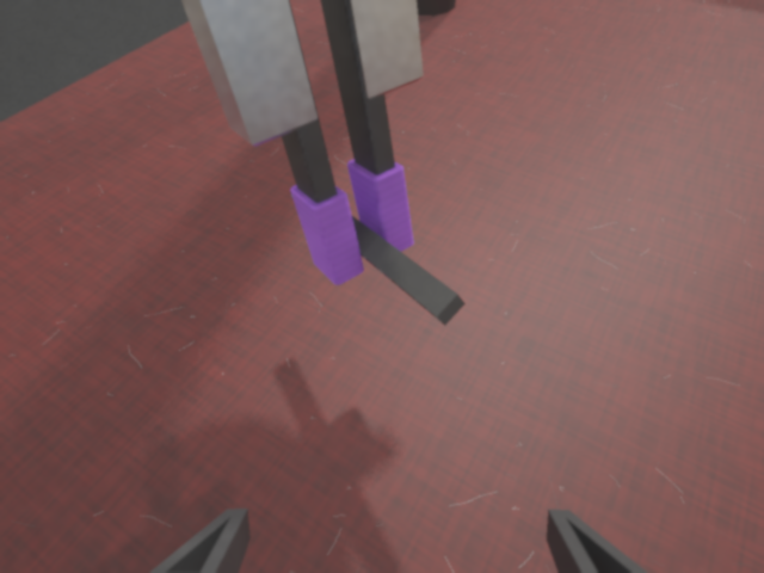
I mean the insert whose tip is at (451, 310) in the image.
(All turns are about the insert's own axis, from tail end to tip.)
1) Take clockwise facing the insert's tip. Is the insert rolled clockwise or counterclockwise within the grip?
counterclockwise
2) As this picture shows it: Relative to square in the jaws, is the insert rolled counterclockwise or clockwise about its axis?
counterclockwise
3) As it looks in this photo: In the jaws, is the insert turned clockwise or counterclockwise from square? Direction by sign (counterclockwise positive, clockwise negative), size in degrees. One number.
24
